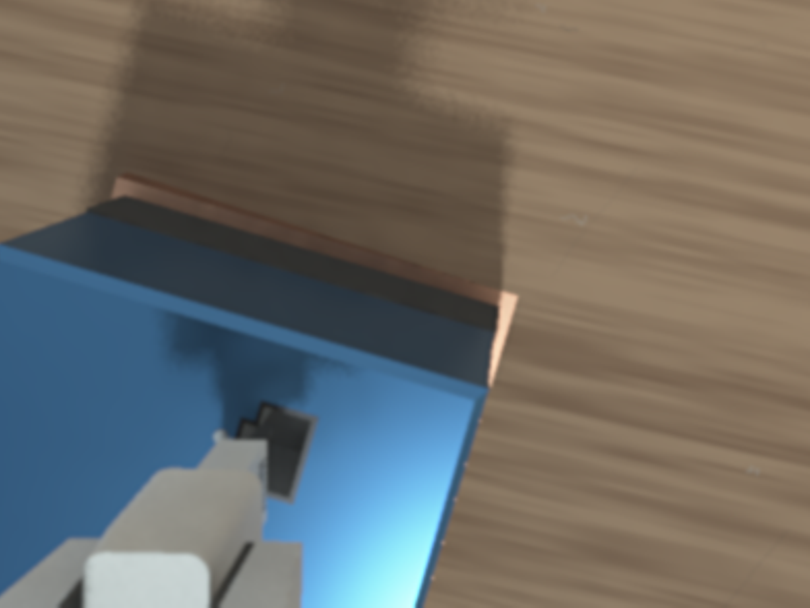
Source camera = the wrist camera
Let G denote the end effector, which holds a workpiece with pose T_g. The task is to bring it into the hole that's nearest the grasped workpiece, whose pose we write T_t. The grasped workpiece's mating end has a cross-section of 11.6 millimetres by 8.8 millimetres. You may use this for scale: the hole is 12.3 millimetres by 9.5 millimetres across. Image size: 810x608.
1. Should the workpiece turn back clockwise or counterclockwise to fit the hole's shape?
clockwise

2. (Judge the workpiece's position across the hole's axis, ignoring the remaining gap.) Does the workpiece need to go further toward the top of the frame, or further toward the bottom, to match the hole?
Further toward the top

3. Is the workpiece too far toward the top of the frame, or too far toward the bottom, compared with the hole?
Too far toward the bottom

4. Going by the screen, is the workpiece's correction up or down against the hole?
The correction is up on the screen.

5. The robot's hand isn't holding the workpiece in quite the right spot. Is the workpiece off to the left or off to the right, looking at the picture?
It's off to the left.
